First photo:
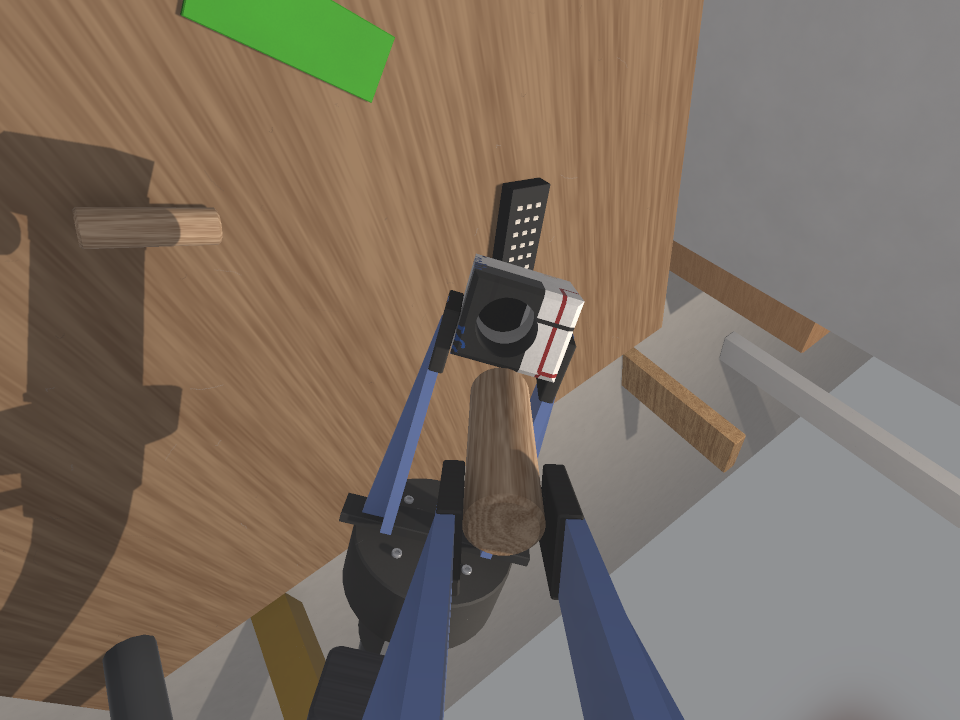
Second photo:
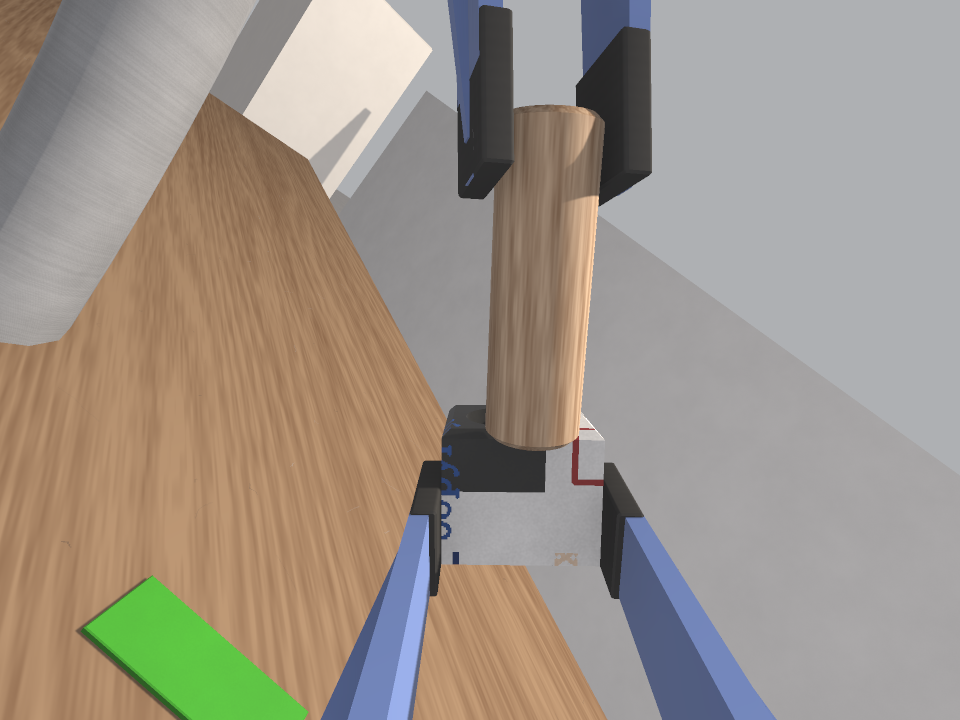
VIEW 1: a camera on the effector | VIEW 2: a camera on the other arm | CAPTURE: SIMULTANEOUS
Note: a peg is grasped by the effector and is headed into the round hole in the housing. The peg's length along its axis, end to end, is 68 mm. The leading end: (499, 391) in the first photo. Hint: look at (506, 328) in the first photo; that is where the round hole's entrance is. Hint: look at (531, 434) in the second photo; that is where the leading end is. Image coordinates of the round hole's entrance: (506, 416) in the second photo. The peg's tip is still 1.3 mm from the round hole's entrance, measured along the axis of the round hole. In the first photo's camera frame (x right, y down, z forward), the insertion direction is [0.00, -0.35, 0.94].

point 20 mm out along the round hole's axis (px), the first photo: (509, 346)
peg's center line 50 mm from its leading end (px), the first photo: (502, 482)
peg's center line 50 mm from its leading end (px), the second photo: (545, 209)
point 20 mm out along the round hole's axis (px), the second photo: (507, 344)
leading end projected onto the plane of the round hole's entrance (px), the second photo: (531, 440)
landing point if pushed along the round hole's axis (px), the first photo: (499, 389)
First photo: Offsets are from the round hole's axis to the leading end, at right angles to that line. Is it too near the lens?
No
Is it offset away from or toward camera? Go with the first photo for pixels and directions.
Away
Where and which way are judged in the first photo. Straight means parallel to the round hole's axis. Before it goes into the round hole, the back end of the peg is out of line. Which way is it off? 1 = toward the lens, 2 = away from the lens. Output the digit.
2
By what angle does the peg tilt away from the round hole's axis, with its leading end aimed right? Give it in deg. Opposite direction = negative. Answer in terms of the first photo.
+1
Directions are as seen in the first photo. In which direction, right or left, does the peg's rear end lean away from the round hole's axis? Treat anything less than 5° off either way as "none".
none
